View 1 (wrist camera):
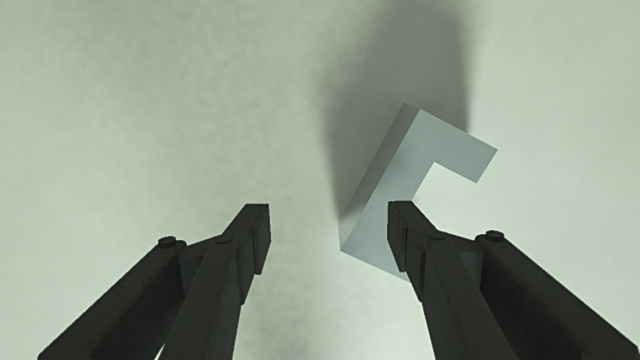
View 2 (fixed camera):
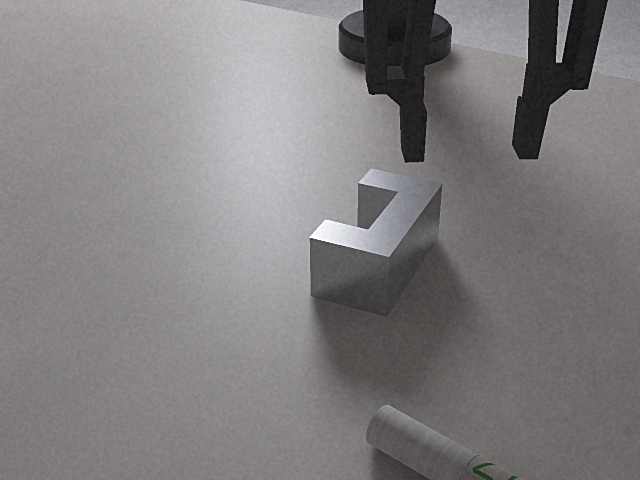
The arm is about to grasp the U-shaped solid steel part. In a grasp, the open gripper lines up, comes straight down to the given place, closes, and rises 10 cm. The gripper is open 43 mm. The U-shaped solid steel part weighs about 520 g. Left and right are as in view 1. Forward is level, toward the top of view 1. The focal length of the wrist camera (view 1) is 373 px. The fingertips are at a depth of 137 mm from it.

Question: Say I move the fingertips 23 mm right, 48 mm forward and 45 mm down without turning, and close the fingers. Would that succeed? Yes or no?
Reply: No

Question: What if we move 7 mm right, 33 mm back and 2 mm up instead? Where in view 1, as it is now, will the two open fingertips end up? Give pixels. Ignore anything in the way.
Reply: [289, 304] and [401, 302]

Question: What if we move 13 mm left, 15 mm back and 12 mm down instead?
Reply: [244, 244] and [349, 242]
